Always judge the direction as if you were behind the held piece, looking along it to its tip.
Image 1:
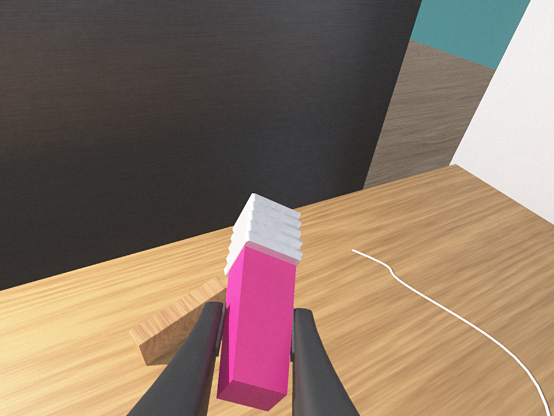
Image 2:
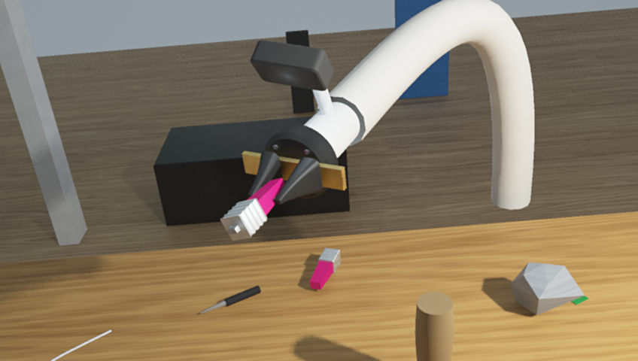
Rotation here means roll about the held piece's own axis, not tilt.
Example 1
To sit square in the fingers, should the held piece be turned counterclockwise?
Yes
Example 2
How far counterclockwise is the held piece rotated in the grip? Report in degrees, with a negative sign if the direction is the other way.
-22
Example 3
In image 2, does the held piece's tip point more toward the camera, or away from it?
Toward
